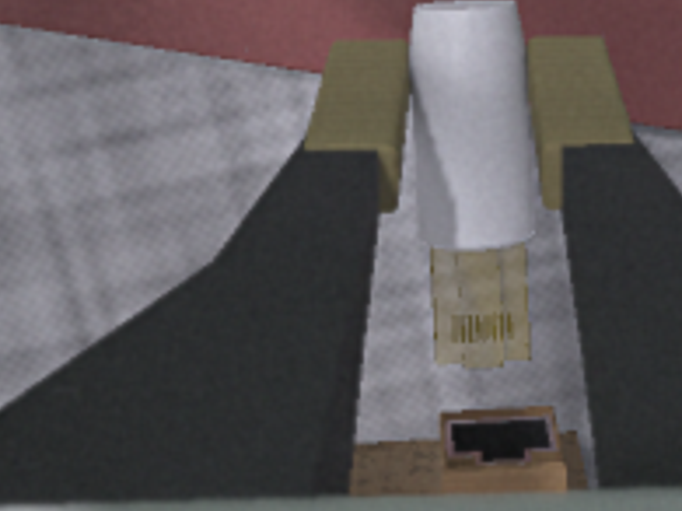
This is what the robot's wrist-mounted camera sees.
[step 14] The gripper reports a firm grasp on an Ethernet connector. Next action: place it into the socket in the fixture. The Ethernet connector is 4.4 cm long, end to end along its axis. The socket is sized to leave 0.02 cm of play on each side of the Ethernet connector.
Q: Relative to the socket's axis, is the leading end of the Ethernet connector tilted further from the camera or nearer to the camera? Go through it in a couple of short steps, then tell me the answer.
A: If it were straight, the Ethernet connector would be seen about 63° from end-on
It's seen about 71° from end-on
Its rear end leans 71 - 63 = 8° further from the camera, so its leading end points nearer to the camera
Answer: Nearer

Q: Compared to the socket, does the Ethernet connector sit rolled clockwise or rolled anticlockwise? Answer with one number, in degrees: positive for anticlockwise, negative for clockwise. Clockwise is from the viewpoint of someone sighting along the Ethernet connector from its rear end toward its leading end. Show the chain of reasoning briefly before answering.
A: Across its leading end, its midline runs from (436, 356) to (529, 351)
Matched to the socket, that would run from (436, 357) to (529, 350)
So it's rolled about 2° clockwise
Answer: -2

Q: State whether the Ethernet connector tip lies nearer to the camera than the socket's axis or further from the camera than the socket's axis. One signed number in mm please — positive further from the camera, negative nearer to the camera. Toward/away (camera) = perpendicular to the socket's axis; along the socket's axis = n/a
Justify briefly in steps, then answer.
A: Leading end at (483, 354), socket at (500, 435)
Gap along the axis ≈ 8.9 mm
Pushed straight in, it lands at (484, 419)
Its miss has a component of 17.2 px further from the camera
Scale that way ≈ 4.21 px/mm
Offset = 17.2 / 4.21 = 4.1 mm
Answer: 4.1

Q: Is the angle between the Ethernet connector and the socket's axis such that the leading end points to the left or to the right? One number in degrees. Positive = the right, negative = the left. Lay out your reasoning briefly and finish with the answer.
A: Leading end at (483, 354)
30 mm back along its center line: (471, 116)
If it were straight, that would be at (478, 124)
The difference has a component of 7.8 px to the left
At about 8.27 px/mm, that's 7.8 / 8.27 = 0.9 mm
Its rear end leans asin(0.9 / 30) = 2° that way, so its leading end points to the right
Answer: 2

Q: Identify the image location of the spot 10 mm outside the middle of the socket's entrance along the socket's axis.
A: (498, 361)

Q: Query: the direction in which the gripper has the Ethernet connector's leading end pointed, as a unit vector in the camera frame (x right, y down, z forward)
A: [0.05, 0.99, 0.09]

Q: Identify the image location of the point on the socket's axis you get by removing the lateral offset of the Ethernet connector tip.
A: (499, 369)
